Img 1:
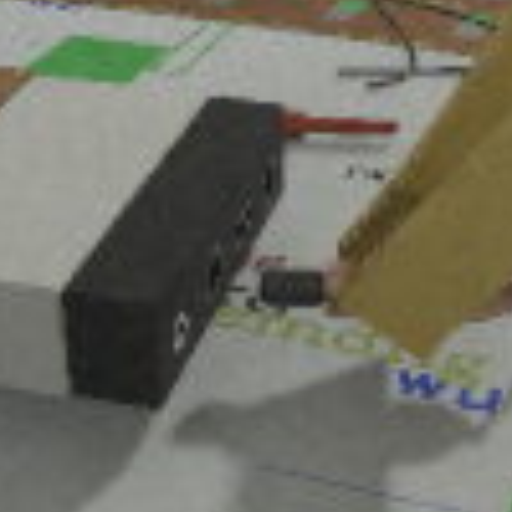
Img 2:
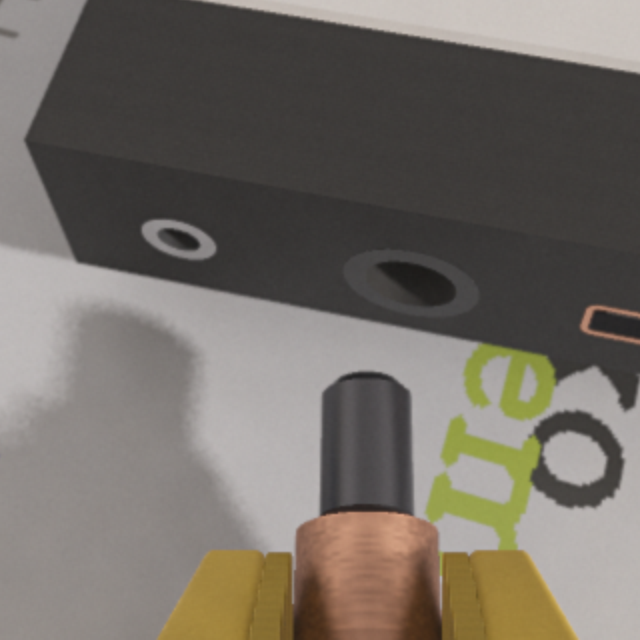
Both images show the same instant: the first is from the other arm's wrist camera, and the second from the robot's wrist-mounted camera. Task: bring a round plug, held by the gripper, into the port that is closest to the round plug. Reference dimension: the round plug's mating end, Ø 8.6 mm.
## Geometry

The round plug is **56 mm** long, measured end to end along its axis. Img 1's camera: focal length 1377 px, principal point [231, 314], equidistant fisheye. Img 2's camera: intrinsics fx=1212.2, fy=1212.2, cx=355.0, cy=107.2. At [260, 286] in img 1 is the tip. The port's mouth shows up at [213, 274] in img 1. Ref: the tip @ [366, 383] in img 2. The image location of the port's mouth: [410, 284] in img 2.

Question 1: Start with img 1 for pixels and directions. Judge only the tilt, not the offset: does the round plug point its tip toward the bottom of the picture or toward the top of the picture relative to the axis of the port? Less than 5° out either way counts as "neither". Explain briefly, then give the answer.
Tip at [260, 286]
50 mm back along its center line: [489, 292]
If it were straight, that would be at [489, 320]
The difference has a component of 27.8 px toward the top of the picture
At about 4.67 px/mm, that's 27.8 / 4.67 = 6.0 mm
Its back end leans asin(6.0 / 50) = 7° that way, so its tip points toward the bottom of the picture
So: Down

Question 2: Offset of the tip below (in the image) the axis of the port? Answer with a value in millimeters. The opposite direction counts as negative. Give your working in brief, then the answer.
Tip at [260, 286], port at [213, 274]
Gap along the axis ≈ 11.1 mm
Pushed straight in, it lands at [210, 279]
Its miss has a component of 5.1 px toward the bottom of the picture
Scale that way ≈ 4.56 px/mm
Offset = 5.1 / 4.56 = 1.1 mm
So: 1.1

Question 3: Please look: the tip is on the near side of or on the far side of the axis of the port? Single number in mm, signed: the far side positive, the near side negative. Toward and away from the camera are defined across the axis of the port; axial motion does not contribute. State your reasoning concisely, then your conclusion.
Img 1: tip at [260, 286], port at [213, 274]
Img 2: tip at [366, 383], port at [410, 284]
Let g be the gap along the axis, d the offset away from img 1's camera, and s the offset downward in img 1
s ≈ 1.1 mm
In img 1 it looks 10.3 mm out along the axis: 0.97 g + 0.25 d = 10.3
In img 2 it looks -2.1 mm across the axis (right is positive): 0.89 d - 0.46 s = -2.1
Solving: g = 11.1 mm, d = -1.8 mm
So: -1.8

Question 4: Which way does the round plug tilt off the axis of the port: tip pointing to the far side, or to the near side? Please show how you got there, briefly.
If it were straight, the round plug would be seen about 78° from end-on
It's seen about 88° from end-on
Its back end leans 88 - 78 = 10° to the far side, so its tip points to the near side
So: Near side
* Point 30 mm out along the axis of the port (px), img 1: [347, 294]
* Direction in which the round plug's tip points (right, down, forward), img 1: [-1.00, -0.03, 0.06]
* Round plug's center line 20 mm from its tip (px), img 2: [367, 604]
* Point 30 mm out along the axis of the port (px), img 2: [344, 591]
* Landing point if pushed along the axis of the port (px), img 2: [389, 280]
